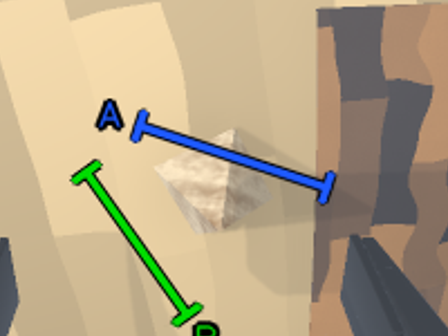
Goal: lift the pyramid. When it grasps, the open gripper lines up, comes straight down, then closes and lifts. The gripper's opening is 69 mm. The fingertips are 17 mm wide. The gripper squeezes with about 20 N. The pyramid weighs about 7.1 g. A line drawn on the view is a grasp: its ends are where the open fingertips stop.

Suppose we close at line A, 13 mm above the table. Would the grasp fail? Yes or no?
Yes
